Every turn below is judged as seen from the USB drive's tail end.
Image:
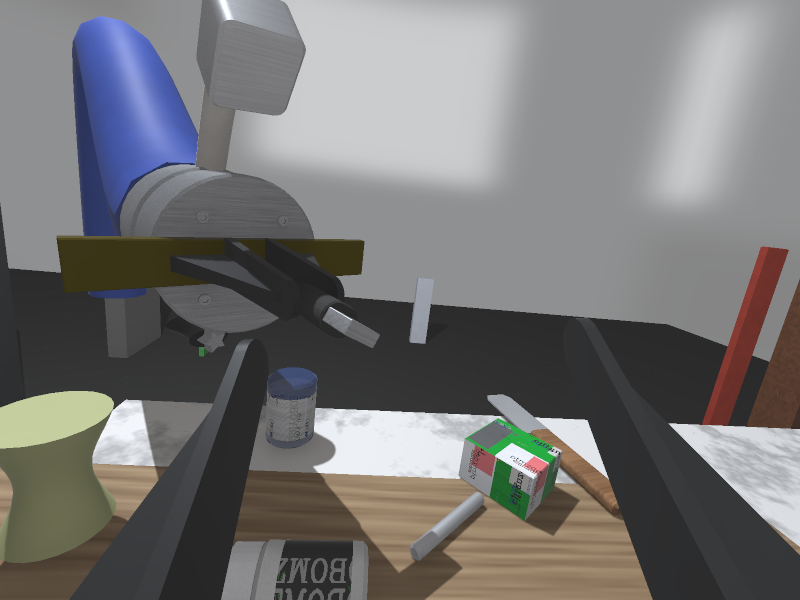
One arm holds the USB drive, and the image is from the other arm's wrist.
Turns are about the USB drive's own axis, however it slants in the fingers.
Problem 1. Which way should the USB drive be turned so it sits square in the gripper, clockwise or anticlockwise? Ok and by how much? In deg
clockwise, 31°
